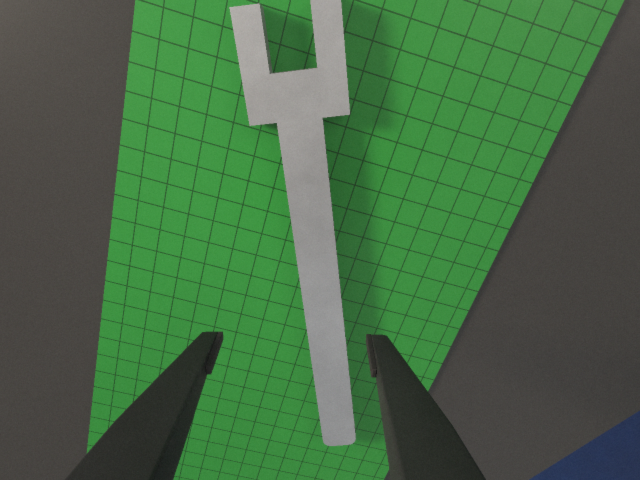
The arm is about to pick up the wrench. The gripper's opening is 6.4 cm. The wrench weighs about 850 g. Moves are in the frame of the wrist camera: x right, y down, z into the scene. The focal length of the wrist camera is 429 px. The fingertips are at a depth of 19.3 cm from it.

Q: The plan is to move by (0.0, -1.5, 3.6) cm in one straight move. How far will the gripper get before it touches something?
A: All the way

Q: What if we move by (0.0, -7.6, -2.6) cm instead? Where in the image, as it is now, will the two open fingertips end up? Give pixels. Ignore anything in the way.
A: (208, 155) and (373, 158)

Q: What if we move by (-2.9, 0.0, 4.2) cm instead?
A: (188, 317) and (305, 319)

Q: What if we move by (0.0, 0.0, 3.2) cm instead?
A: (237, 322) and (359, 324)

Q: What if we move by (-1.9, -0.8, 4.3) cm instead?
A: (205, 303) and (322, 305)
